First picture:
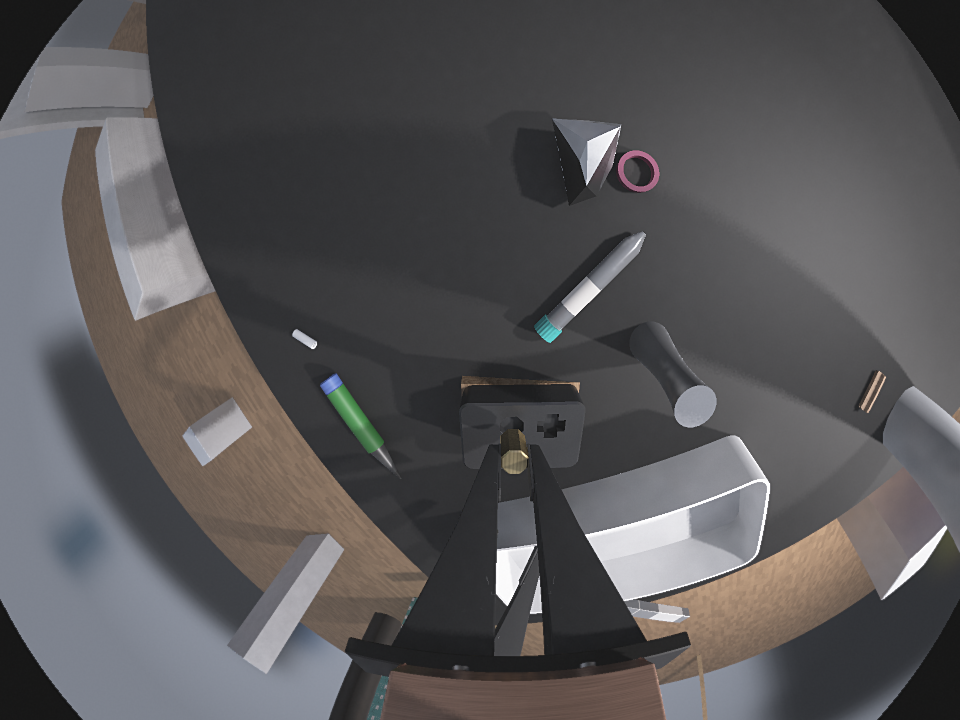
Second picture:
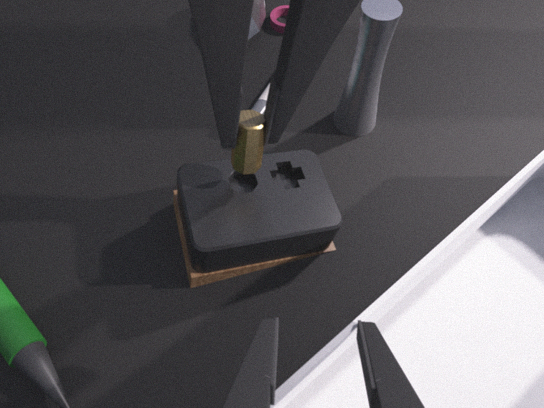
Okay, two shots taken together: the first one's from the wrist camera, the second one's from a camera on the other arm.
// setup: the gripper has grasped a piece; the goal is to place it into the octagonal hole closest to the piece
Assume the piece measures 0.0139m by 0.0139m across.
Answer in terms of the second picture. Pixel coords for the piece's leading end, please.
(245, 165)
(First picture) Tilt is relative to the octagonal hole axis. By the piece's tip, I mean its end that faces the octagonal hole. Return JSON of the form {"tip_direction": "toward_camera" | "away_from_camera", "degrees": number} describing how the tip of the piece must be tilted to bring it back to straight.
{"tip_direction": "toward_camera", "degrees": 10}
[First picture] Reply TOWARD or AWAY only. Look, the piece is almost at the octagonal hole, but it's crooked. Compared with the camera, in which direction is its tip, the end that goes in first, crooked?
AWAY
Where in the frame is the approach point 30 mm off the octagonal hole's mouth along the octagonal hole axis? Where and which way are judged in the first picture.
(513, 457)
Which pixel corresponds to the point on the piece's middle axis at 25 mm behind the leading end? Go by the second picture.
(249, 124)
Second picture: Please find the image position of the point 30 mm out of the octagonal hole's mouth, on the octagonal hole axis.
(250, 142)
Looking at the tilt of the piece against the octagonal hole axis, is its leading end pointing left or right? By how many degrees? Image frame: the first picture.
Left, 1 deg
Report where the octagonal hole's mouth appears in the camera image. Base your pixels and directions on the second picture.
(243, 181)
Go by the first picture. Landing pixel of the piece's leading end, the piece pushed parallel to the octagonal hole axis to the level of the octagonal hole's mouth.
(511, 426)
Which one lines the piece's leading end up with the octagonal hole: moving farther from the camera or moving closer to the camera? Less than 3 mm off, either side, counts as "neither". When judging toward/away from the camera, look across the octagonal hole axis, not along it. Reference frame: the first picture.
neither
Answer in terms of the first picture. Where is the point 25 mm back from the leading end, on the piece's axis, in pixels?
(514, 459)
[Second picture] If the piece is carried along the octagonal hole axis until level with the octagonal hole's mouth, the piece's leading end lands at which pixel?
(242, 180)
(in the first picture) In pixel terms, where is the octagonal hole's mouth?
(511, 426)
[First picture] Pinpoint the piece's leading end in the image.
(512, 439)
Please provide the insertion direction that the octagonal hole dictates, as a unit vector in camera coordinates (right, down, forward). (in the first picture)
[0.05, -0.38, 0.92]
